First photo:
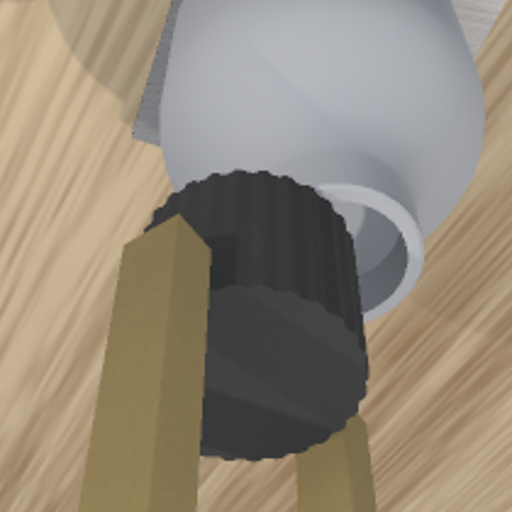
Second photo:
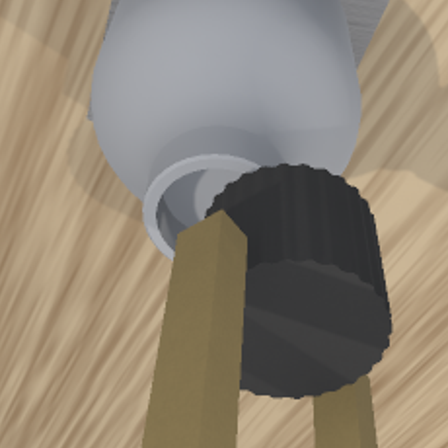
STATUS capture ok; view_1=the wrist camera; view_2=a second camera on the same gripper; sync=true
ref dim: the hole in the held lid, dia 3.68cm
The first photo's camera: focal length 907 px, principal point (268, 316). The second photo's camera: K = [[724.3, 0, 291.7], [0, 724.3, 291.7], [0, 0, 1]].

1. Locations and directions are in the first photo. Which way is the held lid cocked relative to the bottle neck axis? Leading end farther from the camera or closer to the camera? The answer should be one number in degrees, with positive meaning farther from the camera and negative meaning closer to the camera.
0

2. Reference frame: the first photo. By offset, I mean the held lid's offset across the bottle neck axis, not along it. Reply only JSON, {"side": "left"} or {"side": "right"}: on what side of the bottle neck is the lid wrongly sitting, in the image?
{"side": "left"}

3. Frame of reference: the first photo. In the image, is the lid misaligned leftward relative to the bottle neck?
Yes

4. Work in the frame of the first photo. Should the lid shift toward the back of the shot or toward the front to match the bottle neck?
Toward the back

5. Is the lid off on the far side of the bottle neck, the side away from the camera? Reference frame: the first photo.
No

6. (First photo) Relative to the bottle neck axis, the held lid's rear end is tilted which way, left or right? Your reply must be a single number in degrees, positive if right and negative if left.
0
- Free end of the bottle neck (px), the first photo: (332, 263)
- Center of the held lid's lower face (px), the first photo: (247, 261)
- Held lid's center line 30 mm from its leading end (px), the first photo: (244, 372)
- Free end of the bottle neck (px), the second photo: (218, 221)
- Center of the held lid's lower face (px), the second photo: (289, 236)
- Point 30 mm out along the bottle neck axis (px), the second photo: (211, 310)
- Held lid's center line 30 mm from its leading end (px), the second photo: (291, 328)
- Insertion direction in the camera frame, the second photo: [-0.02, -0.68, 0.73]
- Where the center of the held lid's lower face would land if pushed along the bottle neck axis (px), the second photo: (288, 229)
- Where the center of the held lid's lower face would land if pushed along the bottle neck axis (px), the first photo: (247, 252)
